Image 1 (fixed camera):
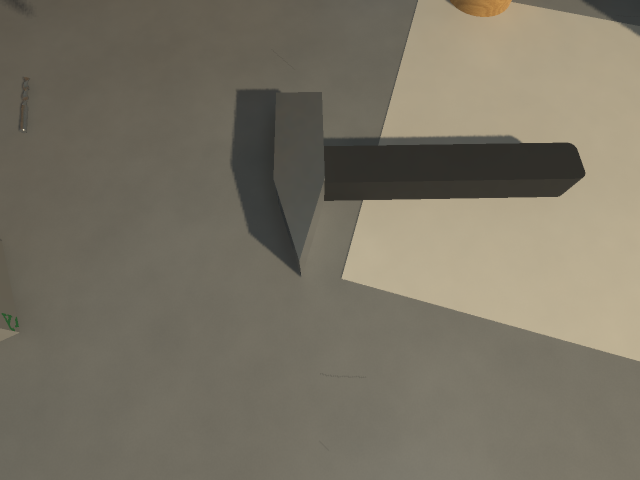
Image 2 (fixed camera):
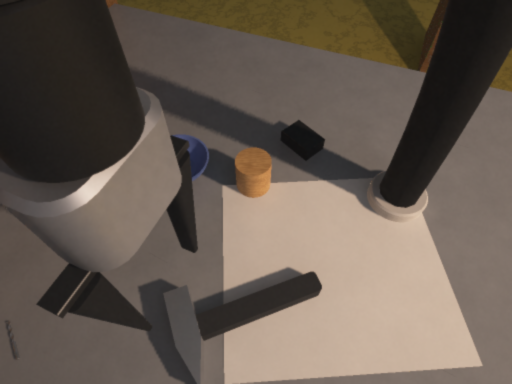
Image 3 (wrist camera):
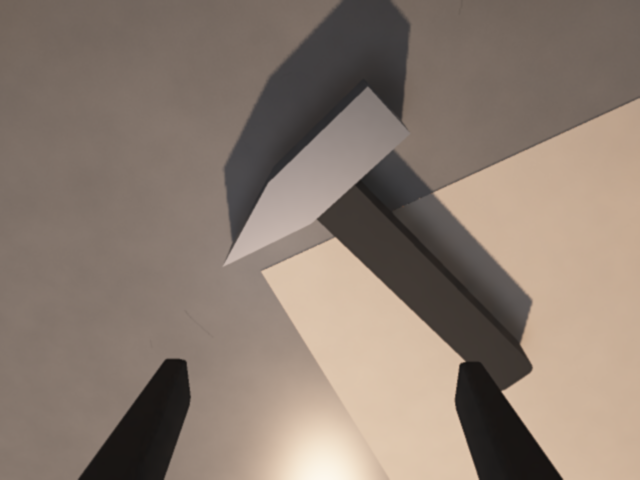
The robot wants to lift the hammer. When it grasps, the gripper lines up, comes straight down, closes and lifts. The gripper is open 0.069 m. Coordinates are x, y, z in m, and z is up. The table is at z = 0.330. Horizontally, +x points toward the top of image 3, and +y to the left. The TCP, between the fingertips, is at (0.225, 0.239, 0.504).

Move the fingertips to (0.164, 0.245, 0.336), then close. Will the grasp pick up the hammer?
No.

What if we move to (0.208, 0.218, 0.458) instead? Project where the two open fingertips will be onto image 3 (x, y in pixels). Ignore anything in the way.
(283, 333) and (480, 335)

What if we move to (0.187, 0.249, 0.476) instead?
(188, 414) and (394, 416)

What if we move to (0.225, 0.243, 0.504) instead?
(170, 377) and (439, 379)

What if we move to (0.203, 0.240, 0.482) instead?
(209, 388) and (429, 390)

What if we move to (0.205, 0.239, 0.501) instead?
(199, 427) and (446, 429)

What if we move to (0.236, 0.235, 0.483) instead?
(215, 299) and (456, 301)
